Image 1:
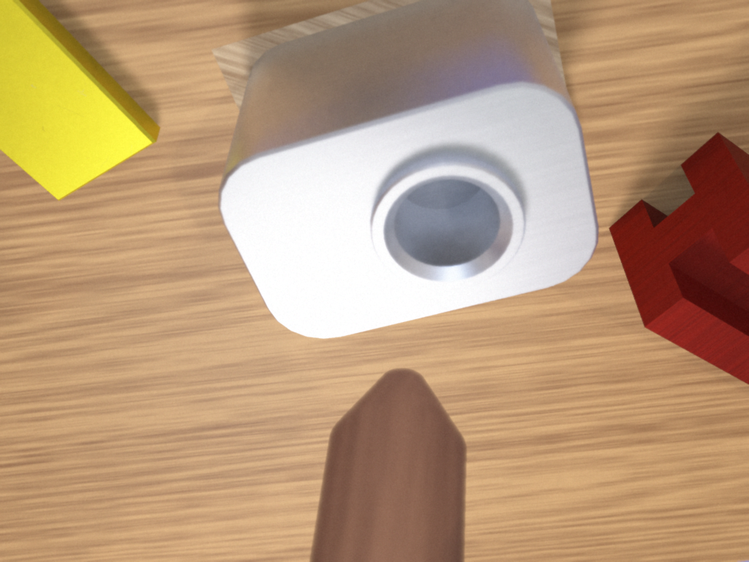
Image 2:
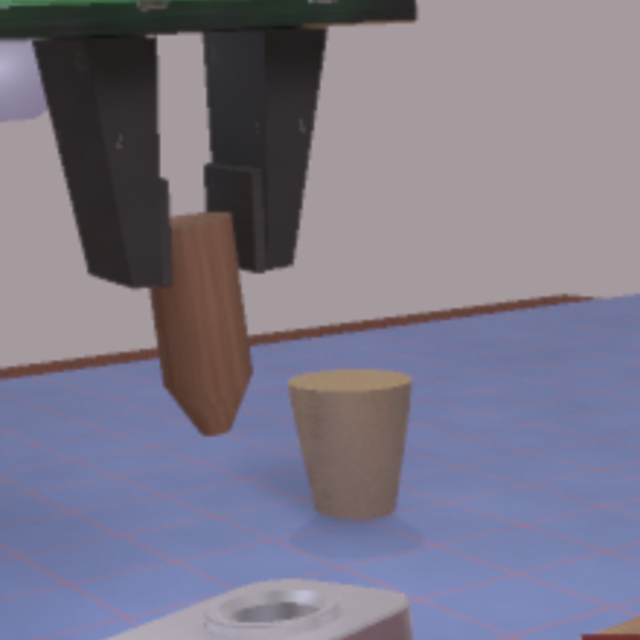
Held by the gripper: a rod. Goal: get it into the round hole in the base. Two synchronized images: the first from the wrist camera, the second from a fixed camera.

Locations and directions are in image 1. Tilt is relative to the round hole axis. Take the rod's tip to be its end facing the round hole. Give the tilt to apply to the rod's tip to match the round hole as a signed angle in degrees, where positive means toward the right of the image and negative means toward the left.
-6.2°
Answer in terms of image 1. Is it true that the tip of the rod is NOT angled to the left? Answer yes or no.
yes
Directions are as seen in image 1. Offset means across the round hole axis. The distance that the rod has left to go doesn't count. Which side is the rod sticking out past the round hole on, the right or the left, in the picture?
left
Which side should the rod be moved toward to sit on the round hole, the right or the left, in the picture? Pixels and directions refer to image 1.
right
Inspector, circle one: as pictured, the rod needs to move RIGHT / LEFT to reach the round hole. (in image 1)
Right
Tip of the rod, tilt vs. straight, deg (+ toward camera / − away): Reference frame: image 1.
5.7°
